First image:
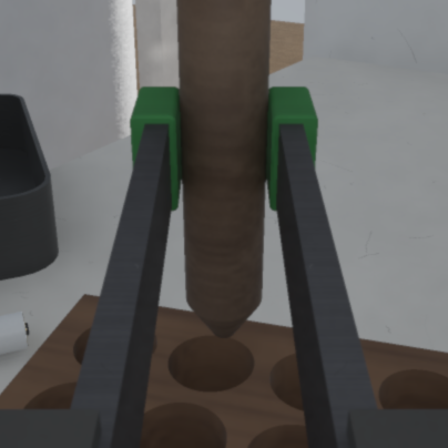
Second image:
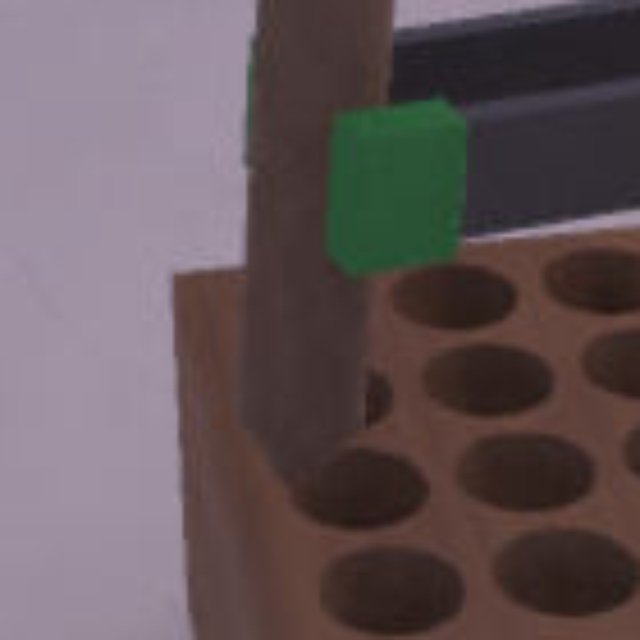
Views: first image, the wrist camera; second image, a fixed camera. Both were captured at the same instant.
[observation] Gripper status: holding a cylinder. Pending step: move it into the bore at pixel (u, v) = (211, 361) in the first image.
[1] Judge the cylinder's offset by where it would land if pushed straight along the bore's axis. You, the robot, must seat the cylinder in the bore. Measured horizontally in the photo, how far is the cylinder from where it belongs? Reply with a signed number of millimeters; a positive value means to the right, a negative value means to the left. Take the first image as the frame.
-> +3 mm

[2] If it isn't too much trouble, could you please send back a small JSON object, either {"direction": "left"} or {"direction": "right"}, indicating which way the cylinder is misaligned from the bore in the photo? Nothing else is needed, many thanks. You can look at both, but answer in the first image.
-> {"direction": "right"}

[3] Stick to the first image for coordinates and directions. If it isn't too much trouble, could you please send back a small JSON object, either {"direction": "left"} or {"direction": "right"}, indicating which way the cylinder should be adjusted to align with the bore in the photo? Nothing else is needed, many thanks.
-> {"direction": "left"}

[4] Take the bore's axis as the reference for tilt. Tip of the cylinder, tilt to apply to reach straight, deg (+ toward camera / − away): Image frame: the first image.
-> 5.0°

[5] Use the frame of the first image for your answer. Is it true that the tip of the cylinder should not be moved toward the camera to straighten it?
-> No

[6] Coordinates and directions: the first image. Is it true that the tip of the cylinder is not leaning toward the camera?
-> Yes

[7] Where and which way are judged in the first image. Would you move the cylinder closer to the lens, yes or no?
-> Yes

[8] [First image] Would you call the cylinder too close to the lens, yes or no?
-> No
